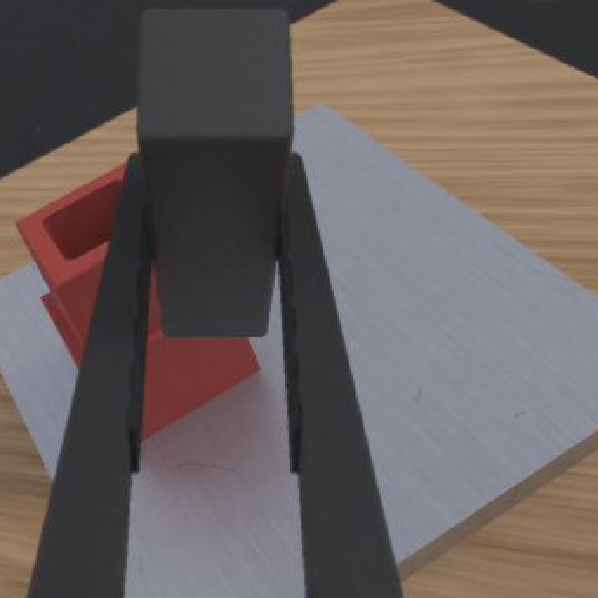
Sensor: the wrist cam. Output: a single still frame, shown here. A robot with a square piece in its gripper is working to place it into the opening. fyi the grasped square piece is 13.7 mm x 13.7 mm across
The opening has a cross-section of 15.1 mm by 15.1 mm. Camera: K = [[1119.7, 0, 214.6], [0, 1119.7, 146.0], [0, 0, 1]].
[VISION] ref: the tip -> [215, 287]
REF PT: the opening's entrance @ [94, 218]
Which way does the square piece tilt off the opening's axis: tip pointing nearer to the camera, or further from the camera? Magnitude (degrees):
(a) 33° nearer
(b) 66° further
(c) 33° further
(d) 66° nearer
c
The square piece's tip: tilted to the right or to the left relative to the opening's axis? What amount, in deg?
Left, 6°
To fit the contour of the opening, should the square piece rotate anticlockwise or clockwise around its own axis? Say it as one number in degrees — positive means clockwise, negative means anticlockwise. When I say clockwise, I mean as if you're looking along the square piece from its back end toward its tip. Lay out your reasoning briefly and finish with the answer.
Across its tip, its midline runs from [162, 287] to [267, 287]
Matched to the opening, that would run from [169, 312] to [259, 262]
So it's rolled about 31° clockwise
So: -31
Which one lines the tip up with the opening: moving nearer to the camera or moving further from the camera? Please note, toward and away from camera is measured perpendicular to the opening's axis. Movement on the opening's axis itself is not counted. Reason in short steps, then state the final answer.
Tip at [215, 287], opening at [94, 218]
Gap along the axis ≈ 6.3 mm
Pushed straight in, it lands at [229, 321]
Its miss has a component of 148.5 px nearer to the camera
Scale that way ≈ 3.98 px/mm
Offset = 148.5 / 3.98 = 37.3 mm
So: Further
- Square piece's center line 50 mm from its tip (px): [215, 94]
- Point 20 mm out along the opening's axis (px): [47, 118]
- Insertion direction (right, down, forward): [0.30, 0.80, 0.52]
